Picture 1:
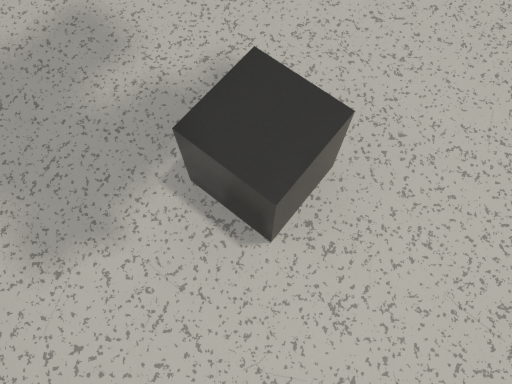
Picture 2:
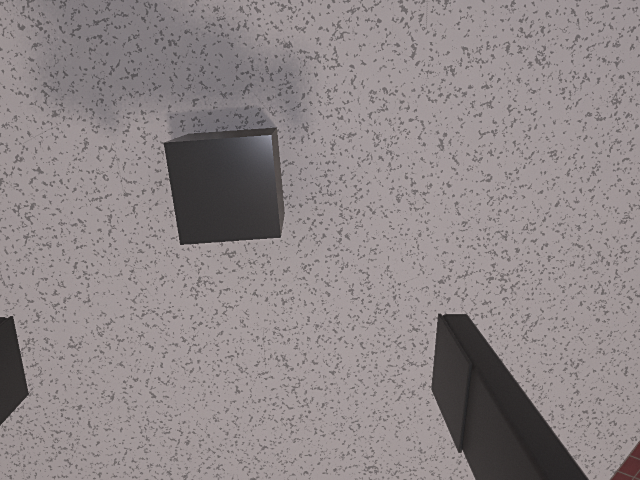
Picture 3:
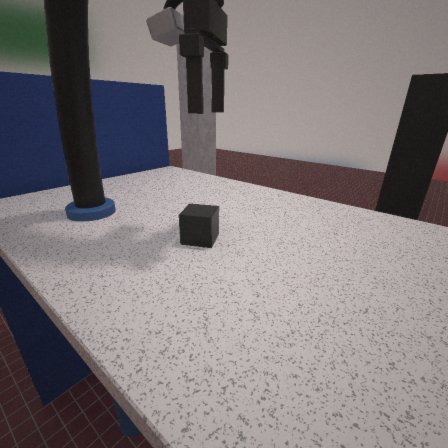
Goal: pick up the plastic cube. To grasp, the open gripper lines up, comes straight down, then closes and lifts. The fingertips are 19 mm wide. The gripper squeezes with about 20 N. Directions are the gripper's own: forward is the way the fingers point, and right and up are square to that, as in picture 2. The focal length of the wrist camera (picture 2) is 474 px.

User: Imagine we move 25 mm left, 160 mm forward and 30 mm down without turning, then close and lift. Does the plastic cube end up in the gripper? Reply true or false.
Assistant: false

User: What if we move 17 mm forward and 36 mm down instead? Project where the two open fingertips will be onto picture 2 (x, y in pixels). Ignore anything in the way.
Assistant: [80, 442] and [407, 436]

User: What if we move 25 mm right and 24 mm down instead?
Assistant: [152, 446] and [532, 440]

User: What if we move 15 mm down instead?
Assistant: [33, 413] and [429, 408]

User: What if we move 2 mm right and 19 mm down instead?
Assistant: [43, 430] and [434, 425]

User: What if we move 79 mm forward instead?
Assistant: [141, 243] and [379, 243]

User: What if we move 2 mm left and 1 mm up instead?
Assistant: [10, 352] and [425, 348]

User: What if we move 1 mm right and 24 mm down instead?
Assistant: [45, 447] and [431, 441]
